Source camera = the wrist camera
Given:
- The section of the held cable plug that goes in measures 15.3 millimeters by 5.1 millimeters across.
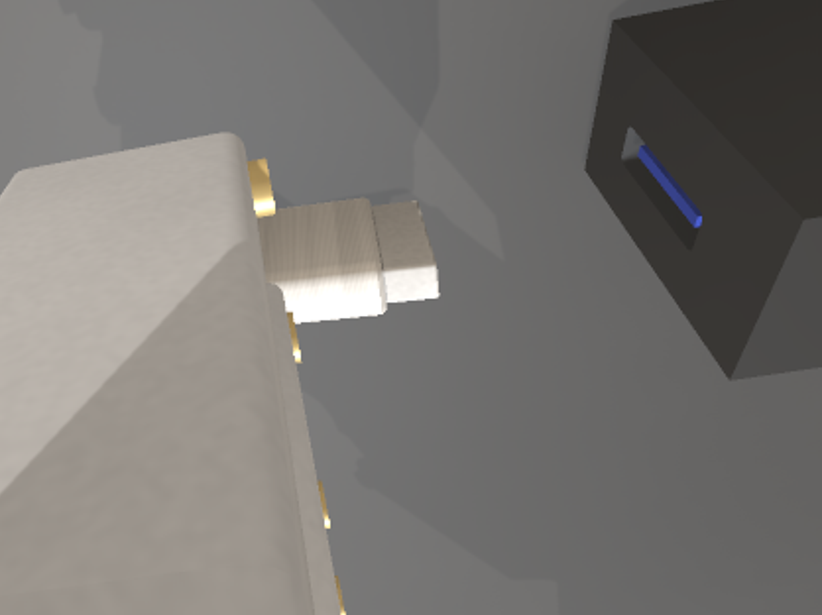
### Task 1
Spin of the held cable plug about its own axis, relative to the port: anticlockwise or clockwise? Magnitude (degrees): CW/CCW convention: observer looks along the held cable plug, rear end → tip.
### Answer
Anticlockwise, 13.9 degrees

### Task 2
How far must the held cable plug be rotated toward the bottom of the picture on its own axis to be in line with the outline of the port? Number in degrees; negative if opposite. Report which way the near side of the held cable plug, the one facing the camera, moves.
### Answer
+13.9

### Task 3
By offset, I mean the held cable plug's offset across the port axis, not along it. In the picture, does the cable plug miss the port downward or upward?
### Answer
It misses downward in the picture.

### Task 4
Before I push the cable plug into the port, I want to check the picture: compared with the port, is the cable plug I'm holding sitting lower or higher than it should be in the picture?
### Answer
lower

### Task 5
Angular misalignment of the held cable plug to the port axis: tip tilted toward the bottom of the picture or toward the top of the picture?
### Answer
Down

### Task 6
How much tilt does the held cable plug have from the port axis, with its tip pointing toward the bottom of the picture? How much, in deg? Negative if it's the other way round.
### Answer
+2.8

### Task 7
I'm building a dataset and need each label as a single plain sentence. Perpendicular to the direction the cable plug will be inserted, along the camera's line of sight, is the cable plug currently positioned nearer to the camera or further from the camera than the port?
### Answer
It is positioned further from the camera.

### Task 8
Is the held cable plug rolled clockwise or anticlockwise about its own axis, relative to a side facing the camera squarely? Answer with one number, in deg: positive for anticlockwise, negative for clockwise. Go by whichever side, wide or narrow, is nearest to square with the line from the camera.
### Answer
-33.0

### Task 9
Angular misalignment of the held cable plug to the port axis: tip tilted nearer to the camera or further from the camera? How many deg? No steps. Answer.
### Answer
Nearer, 6.0 degrees

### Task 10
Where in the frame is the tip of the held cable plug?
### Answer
(427, 246)

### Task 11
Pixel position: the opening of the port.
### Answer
(658, 185)

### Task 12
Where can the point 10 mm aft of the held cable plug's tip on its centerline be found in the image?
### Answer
(345, 255)

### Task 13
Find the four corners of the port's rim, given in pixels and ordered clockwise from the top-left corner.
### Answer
(629, 124), (703, 215), (690, 253), (620, 160)

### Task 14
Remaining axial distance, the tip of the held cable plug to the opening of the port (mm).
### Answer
24.3 mm

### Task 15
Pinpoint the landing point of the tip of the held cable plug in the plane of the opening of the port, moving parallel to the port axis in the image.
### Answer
(633, 211)
